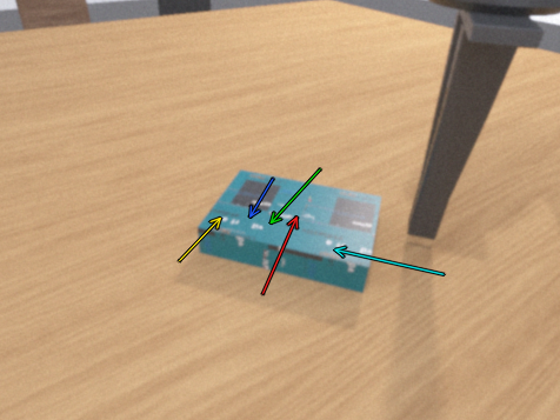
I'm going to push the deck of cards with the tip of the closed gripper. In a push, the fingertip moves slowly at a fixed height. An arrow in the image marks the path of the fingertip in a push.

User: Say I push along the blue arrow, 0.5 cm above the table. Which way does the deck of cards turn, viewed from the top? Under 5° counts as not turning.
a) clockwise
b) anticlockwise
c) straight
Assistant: b
